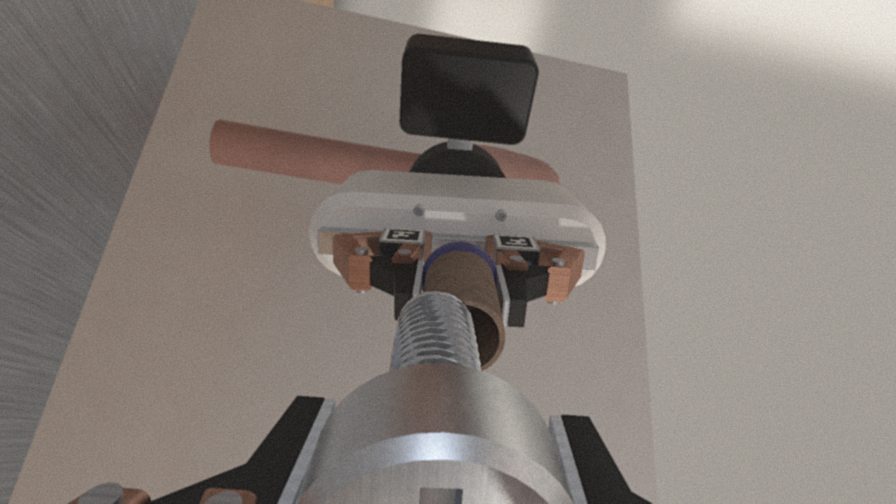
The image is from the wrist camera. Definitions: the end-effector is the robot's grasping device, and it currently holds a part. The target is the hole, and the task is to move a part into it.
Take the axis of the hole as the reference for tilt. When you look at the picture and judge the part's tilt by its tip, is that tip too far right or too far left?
The tip is too far left.

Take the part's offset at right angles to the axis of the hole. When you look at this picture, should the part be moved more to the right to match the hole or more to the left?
right

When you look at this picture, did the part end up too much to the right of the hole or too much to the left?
left

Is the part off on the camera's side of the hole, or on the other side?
the camera's side

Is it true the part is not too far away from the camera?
Yes

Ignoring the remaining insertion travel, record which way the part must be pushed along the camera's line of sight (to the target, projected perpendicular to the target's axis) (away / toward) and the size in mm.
Away, 5.4 mm

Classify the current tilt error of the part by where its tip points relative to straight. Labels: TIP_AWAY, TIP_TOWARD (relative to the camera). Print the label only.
TIP_AWAY

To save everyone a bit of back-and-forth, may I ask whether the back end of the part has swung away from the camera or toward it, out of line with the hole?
Toward

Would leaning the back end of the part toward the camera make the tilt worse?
Yes
